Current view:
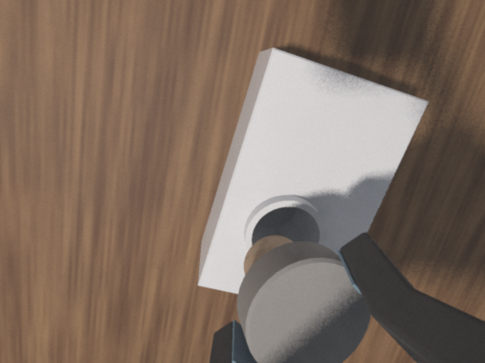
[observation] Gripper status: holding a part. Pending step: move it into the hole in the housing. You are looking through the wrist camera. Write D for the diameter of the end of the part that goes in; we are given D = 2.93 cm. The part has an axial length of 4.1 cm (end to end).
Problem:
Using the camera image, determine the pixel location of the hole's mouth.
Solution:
[285, 238]
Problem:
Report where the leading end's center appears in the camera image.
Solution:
[272, 263]
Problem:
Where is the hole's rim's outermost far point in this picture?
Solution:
[294, 265]
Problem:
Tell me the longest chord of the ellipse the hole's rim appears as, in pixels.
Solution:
69
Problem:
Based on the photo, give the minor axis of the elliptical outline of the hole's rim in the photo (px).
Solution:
60
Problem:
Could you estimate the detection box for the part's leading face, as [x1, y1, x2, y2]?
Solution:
[243, 235, 300, 290]
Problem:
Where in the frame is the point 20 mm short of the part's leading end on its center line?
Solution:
[288, 287]
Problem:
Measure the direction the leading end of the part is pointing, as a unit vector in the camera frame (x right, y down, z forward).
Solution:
[-0.21, -0.20, 0.96]
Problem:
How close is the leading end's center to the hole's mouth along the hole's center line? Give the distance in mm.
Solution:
8.7 mm
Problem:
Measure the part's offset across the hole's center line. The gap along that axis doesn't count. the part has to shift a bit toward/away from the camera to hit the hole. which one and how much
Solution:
toward, 4.2 mm
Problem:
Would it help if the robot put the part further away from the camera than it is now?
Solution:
No
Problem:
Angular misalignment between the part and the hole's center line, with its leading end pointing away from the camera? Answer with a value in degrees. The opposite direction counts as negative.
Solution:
+4
